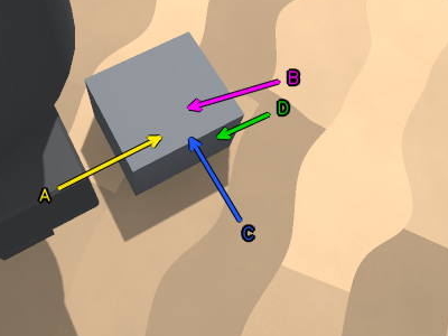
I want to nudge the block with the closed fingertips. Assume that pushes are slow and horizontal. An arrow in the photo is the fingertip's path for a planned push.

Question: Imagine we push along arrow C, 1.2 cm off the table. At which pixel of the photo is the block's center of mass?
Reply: (161, 115)

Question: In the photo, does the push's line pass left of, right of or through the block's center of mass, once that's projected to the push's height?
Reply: Right of it

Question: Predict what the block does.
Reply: It slides, and turns counterclockwise by about 5° (seen from above).
